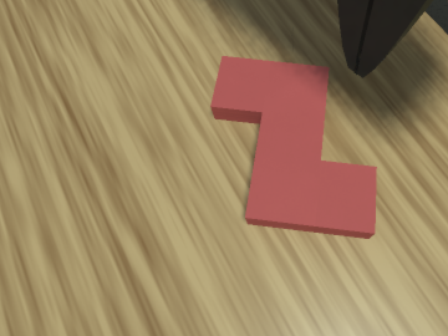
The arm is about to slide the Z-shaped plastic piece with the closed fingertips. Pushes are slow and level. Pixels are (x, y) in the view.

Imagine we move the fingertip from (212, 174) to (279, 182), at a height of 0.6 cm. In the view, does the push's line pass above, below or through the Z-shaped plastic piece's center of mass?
Below it

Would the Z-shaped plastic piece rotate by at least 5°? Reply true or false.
true
